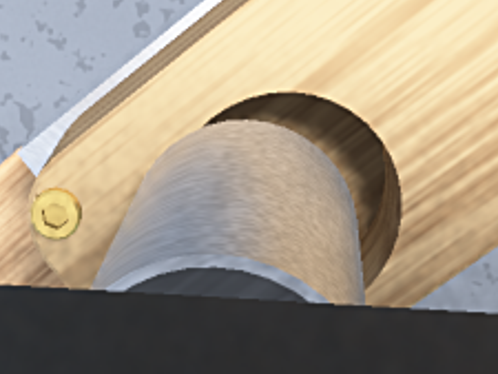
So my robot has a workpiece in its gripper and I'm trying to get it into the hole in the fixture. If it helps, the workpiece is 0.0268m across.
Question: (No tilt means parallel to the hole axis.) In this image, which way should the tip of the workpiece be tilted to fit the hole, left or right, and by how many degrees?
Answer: Left, 3 degrees
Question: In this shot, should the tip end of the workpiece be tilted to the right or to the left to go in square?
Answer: It should be tilted to the left.
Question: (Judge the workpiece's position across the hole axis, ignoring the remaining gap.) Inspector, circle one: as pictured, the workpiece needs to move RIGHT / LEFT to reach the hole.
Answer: Right
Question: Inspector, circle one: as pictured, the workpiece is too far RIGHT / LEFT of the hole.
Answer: Left
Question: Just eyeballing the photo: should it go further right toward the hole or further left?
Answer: It should go further right.
